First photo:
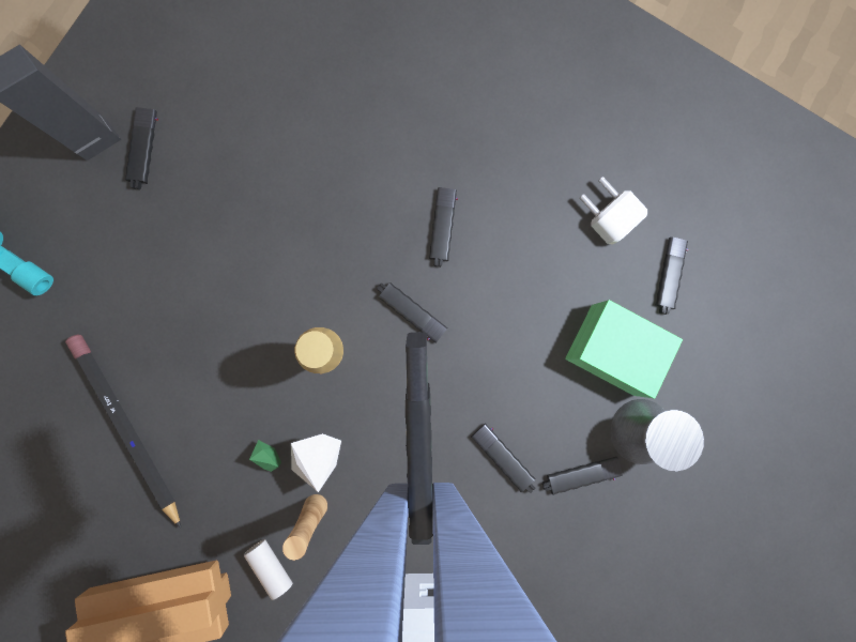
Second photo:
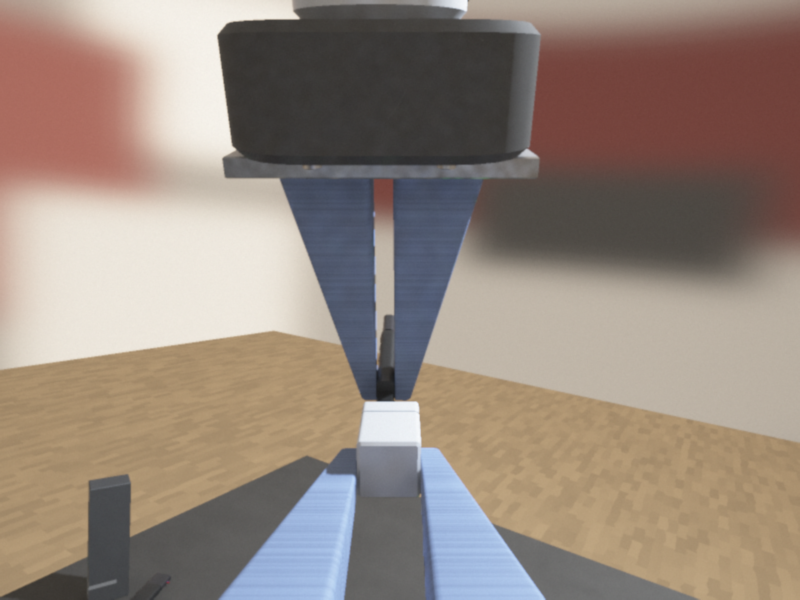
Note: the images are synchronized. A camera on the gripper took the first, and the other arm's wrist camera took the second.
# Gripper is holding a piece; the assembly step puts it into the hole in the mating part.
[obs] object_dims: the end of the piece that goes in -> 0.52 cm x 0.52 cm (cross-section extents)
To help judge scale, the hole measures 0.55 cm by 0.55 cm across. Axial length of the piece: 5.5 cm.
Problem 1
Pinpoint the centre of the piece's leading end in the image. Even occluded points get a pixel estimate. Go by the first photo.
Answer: [421, 539]
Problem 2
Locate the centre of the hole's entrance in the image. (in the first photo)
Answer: [431, 589]
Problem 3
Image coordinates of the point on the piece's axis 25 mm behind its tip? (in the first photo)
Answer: [419, 453]
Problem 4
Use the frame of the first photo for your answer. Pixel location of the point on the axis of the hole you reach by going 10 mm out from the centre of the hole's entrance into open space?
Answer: [430, 553]
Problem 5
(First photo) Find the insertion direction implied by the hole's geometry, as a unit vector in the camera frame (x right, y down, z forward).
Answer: [0.02, 1.00, 0.07]
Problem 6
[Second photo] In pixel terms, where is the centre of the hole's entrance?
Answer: [390, 426]
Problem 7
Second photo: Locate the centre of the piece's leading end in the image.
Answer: [385, 406]
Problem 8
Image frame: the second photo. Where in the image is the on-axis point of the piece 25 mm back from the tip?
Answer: [387, 366]
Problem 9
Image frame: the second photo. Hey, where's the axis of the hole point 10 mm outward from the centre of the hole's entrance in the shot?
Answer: [391, 411]
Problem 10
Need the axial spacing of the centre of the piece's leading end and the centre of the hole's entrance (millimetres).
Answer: 13.9
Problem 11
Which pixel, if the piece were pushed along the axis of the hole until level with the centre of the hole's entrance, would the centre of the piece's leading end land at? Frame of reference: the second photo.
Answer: [383, 427]
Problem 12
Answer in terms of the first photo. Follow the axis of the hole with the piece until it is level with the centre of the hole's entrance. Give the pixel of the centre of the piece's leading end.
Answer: [422, 589]
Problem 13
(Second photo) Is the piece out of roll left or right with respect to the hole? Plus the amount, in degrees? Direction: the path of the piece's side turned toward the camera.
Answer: 0°
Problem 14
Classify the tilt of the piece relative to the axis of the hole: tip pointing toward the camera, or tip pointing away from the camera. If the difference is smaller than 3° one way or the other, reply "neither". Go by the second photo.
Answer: Away
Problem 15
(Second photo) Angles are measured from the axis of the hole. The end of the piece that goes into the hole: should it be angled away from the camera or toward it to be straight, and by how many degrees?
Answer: Toward the camera, 10°
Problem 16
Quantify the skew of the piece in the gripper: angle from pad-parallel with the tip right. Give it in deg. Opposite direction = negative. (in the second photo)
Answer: 0
